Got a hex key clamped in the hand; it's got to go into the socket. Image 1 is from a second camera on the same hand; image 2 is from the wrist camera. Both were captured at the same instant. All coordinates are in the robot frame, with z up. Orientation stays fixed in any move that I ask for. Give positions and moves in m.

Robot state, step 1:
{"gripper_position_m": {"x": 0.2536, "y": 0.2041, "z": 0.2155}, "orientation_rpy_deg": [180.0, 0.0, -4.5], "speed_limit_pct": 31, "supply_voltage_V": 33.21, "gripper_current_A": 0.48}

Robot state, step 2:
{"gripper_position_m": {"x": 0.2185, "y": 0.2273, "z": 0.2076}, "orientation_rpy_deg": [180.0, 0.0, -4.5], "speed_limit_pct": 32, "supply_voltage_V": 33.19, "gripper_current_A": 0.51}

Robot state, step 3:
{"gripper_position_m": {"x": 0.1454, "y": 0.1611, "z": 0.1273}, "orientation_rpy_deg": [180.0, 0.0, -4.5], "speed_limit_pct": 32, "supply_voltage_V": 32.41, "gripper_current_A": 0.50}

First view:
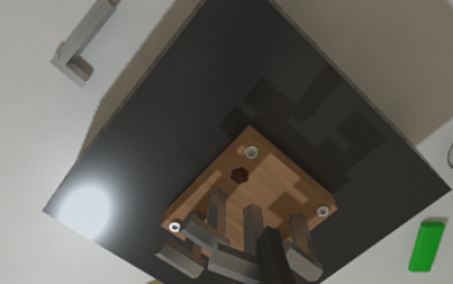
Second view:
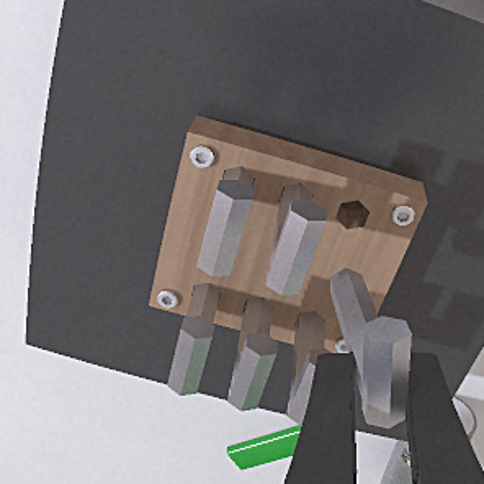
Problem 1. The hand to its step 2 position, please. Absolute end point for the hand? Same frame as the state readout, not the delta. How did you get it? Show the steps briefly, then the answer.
Now at {"x": 0.1454, "y": 0.1611, "z": 0.1273}
Move by {"x": 0.0731, "y": 0.0662, "z": 0.0803}
x: 0.1454 + 0.0731 = 0.2185
y: 0.1611 + 0.0662 = 0.2273
z: 0.1273 + 0.0803 = 0.2076
So: {"x": 0.2185, "y": 0.2273, "z": 0.2076}
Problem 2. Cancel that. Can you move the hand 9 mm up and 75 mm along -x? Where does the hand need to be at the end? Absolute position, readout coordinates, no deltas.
{"x": 0.0704, "y": 0.1611, "z": 0.1363}
